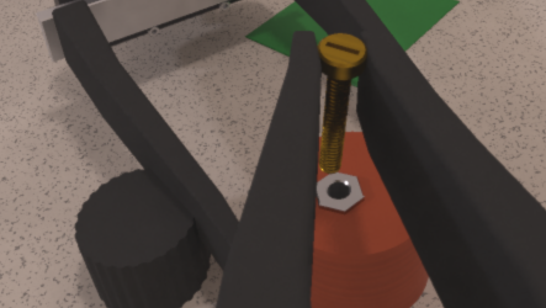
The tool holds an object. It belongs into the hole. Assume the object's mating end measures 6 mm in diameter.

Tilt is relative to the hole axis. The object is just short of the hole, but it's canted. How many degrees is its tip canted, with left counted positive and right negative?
+7°
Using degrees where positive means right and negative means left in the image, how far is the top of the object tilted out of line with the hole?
7°
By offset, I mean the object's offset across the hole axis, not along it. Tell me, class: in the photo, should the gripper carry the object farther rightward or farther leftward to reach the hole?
It should carry it farther rightward.
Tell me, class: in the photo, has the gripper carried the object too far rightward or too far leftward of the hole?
It has carried it too far leftward.
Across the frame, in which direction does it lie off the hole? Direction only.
left
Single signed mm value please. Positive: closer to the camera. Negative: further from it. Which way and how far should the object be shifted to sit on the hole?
-1
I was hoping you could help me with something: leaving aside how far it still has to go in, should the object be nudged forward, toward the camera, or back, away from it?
back
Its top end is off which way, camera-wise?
Toward the camera.
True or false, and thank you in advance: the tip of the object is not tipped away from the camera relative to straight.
False
